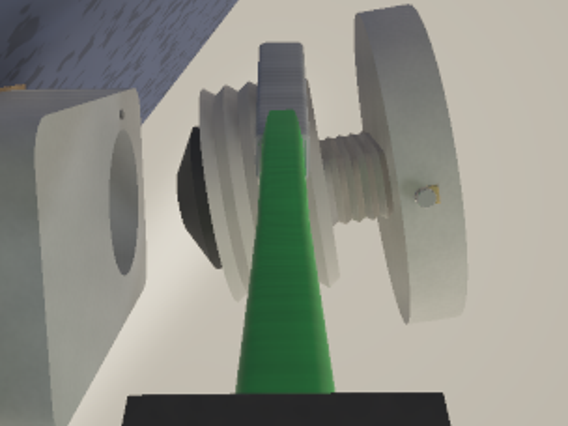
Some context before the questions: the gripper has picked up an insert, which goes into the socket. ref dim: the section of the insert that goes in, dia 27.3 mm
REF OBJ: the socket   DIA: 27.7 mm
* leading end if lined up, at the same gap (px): (183, 201)
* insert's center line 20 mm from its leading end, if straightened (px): (288, 200)
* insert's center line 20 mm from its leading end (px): (287, 184)
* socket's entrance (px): (125, 202)
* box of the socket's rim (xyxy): [109, 129, 138, 275]
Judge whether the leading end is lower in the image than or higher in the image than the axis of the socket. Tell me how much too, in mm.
0 mm
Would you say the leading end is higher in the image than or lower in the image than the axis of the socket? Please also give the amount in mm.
0 mm
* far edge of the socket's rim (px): (138, 202)
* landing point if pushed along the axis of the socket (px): (125, 202)
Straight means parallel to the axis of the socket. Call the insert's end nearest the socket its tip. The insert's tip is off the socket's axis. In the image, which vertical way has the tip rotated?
Down
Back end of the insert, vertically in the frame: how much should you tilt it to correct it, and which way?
9°, down
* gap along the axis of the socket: 11 mm
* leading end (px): (183, 201)
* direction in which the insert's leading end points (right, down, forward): [-0.99, 0.16, 0.05]
